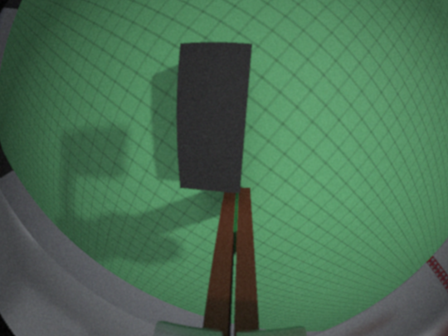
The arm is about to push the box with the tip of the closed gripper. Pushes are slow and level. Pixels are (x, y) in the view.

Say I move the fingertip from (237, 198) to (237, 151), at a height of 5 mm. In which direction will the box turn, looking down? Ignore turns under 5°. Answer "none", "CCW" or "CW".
CCW
